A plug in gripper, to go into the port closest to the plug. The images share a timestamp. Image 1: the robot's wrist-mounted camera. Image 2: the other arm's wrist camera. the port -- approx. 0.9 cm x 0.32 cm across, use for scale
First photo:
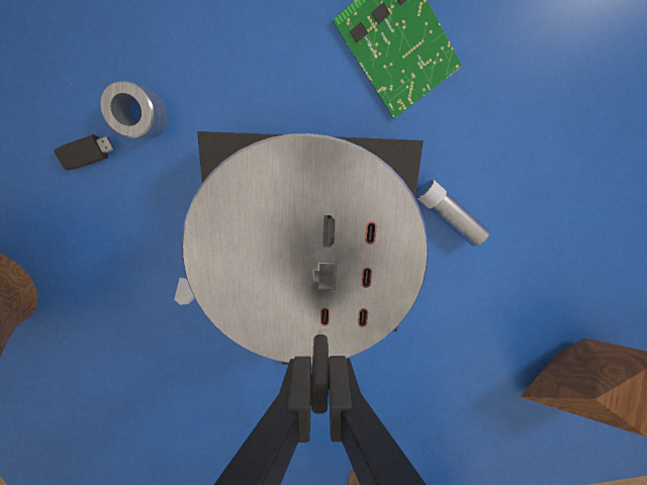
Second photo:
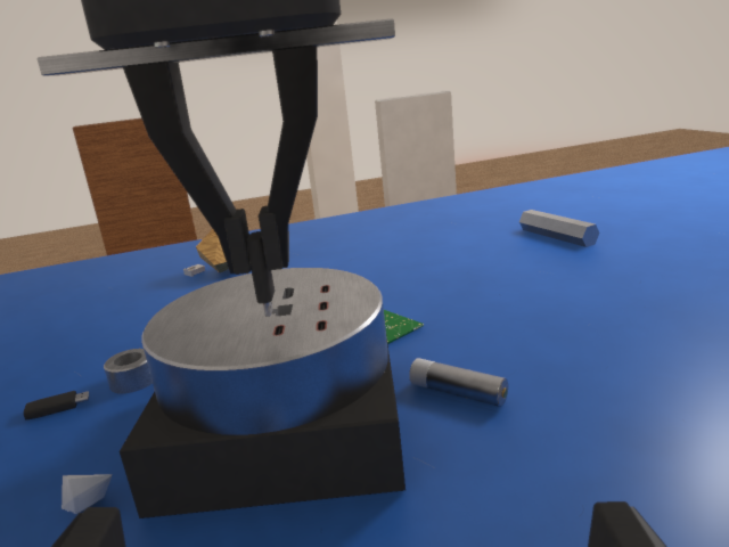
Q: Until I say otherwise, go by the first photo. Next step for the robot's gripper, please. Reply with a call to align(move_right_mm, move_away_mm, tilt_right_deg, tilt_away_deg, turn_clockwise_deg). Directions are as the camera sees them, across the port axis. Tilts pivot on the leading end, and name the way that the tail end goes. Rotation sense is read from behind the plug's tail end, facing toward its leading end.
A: align(2.2, -4.1, 0, 0, 0)
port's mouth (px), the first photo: (325, 316)
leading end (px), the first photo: (320, 337)
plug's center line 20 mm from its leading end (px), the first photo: (320, 370)
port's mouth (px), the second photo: (279, 330)
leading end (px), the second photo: (269, 313)
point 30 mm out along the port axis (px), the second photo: (267, 263)
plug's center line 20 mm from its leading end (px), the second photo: (260, 266)
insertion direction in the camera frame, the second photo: [0.11, 0.93, 0.34]
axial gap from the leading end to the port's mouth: 0.0101 m
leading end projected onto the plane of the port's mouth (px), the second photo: (273, 335)
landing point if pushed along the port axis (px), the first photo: (320, 324)
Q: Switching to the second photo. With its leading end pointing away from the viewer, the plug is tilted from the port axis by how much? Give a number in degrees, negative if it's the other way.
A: 0
